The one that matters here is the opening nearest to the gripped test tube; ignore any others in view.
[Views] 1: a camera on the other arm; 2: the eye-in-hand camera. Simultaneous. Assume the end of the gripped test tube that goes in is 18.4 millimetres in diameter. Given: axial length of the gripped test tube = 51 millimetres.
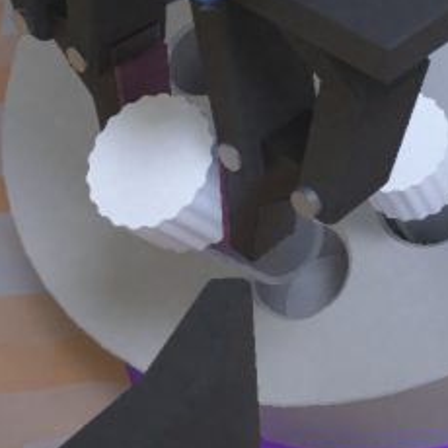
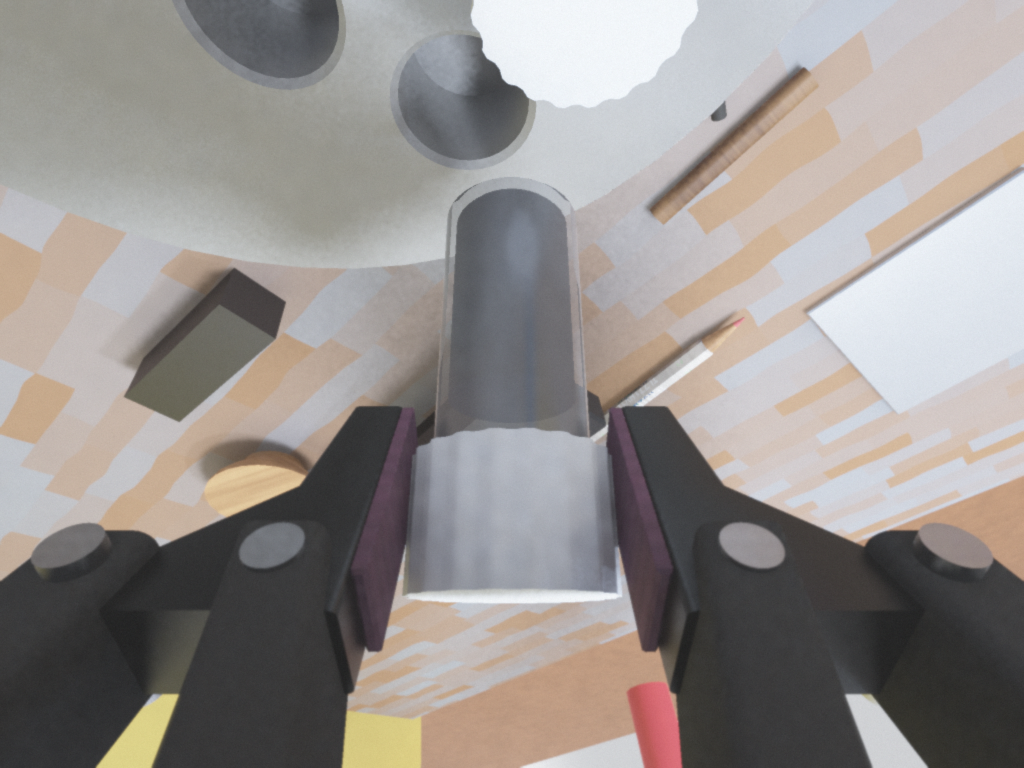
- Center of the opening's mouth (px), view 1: (299, 266)
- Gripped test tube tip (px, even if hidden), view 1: (282, 240)
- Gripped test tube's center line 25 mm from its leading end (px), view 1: (223, 204)
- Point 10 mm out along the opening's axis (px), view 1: (283, 250)
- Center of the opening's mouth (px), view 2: (463, 107)
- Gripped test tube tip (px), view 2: (511, 220)
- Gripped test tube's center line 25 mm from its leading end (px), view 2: (511, 377)
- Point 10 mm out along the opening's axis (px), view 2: (460, 144)
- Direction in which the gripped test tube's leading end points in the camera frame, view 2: [0.00, -0.91, 0.41]
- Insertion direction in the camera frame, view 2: [0.00, -0.85, 0.53]
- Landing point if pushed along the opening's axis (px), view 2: (511, 108)
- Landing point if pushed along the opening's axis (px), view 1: (325, 285)
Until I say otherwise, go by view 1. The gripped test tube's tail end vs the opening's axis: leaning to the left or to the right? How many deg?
5° left
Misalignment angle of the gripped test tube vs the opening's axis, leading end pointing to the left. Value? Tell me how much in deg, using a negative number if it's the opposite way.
-5
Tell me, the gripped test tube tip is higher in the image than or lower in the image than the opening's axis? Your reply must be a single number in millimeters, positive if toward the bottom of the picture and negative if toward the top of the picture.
5
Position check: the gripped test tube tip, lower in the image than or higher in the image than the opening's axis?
Lower
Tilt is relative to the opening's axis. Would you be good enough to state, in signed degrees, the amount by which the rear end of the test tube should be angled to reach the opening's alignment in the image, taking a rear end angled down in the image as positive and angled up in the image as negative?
-6°
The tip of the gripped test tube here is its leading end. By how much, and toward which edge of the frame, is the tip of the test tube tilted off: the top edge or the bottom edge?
6° toward the top edge
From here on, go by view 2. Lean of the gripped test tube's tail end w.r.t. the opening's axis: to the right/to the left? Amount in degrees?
1° right
